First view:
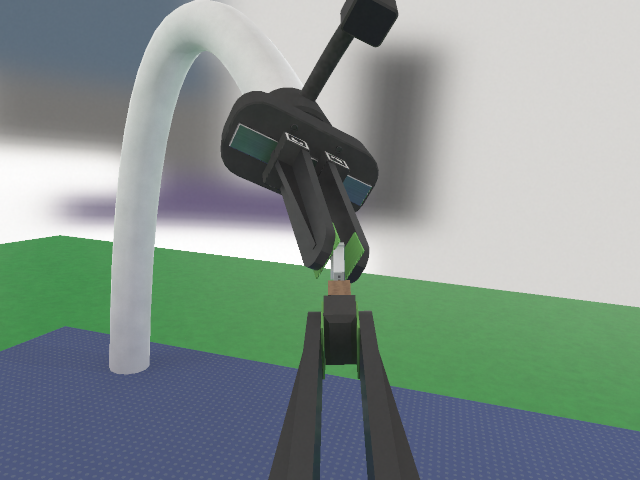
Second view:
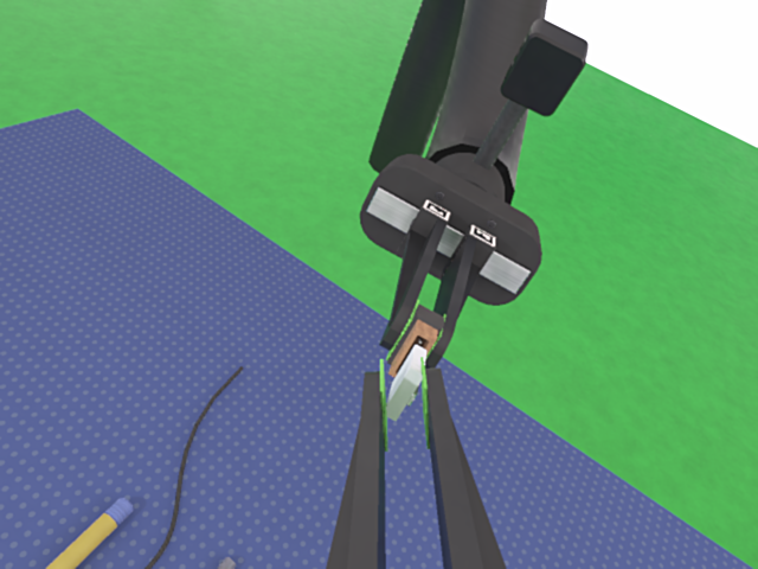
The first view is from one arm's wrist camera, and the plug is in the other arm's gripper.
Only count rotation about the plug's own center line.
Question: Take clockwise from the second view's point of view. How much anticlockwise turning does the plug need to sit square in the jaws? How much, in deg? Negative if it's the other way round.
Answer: 32
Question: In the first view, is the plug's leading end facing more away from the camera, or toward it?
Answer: Toward
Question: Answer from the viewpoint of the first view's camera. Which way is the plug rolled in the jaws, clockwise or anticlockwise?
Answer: Anticlockwise
